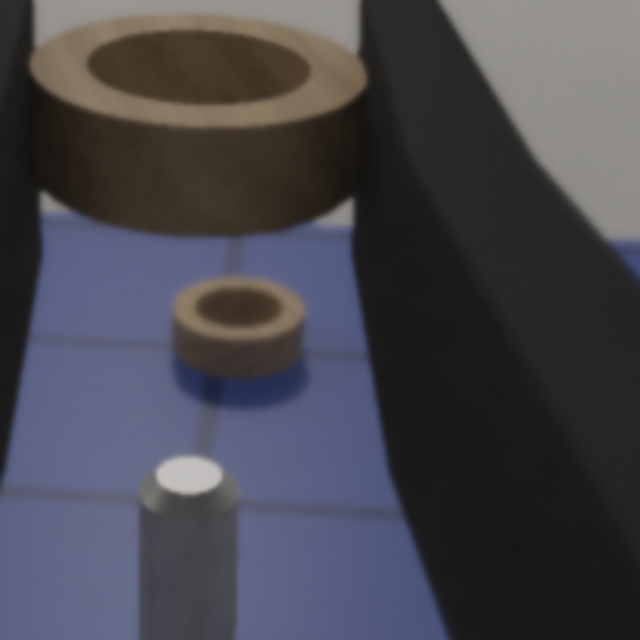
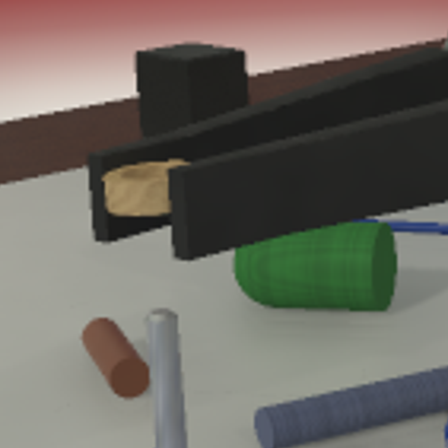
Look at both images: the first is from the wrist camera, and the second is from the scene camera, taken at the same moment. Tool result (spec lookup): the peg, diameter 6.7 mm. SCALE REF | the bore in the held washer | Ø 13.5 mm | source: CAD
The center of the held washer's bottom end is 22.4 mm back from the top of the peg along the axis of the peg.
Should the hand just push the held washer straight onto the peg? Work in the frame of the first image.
Yes. It's lined up and straight, so push it straight on.
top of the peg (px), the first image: (188, 474)
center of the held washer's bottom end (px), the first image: (194, 171)
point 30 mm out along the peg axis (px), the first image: (193, 45)
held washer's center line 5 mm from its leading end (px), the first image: (197, 94)
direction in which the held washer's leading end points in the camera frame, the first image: [-0.04, 0.94, 0.35]
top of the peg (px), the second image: (160, 311)
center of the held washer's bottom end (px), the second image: (156, 204)
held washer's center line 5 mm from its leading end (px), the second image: (154, 180)
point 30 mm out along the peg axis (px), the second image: (148, 169)
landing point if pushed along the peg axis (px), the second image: (165, 309)
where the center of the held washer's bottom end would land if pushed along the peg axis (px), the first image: (190, 487)
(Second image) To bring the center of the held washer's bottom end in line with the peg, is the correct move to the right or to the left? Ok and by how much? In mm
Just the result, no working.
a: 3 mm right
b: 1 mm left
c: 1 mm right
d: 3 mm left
b
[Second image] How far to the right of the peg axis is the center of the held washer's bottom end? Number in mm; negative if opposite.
1
